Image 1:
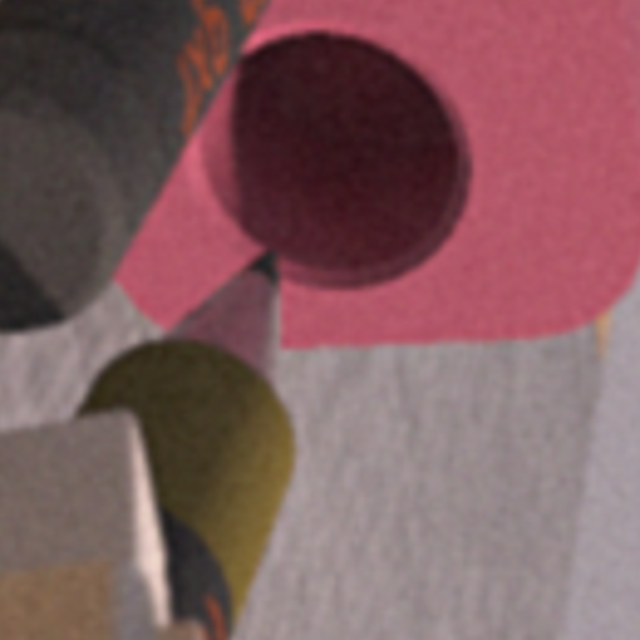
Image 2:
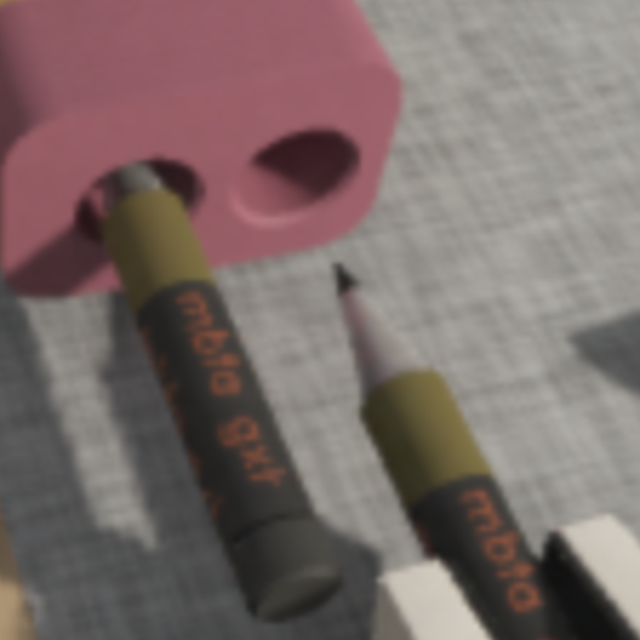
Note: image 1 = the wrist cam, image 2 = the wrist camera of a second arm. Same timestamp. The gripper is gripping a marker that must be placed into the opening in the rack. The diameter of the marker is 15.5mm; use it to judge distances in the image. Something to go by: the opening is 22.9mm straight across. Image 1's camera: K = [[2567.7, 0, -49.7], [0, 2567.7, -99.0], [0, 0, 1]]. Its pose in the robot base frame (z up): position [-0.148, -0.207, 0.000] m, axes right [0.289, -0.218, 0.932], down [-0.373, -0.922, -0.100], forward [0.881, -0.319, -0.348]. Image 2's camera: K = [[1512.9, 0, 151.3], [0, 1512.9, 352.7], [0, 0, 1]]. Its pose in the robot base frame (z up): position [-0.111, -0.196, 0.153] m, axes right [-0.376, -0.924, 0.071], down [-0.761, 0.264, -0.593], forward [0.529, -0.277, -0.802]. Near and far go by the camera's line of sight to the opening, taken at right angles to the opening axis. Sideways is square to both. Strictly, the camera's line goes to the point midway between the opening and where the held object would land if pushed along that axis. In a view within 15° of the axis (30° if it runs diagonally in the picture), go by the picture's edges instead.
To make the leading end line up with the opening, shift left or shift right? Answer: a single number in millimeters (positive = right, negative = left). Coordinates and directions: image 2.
0.4

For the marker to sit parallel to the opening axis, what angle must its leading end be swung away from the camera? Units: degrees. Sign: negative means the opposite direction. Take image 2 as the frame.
0

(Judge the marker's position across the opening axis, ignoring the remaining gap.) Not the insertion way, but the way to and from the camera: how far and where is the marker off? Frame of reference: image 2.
0.9 mm too far from the camera

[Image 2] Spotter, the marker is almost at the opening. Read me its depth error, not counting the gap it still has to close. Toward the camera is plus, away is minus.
-0.9 mm
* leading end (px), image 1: (269, 258)
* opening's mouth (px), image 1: (324, 158)
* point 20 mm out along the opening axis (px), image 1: (281, 255)
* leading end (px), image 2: (336, 264)
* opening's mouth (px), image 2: (295, 178)
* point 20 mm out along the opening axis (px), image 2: (336, 259)
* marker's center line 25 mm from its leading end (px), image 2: (390, 375)
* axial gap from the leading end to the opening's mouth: 20.4 mm
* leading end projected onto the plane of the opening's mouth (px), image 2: (295, 182)
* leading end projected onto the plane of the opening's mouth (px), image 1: (314, 159)

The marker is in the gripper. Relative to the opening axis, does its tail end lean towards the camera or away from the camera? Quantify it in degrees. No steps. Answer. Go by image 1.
0°

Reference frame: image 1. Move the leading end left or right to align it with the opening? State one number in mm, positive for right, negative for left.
0.8

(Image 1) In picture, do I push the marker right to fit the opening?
Yes
